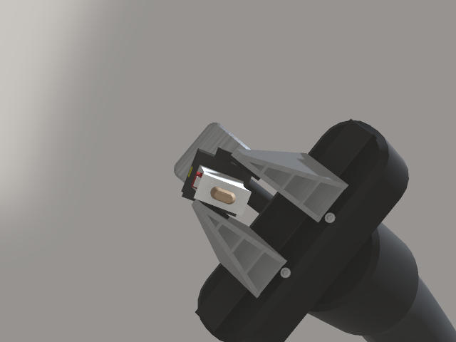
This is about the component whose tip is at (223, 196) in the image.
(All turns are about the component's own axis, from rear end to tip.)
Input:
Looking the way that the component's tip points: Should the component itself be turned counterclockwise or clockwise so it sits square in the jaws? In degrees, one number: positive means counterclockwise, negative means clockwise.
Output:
17
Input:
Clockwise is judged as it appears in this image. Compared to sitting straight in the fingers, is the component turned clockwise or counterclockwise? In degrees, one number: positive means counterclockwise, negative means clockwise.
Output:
17
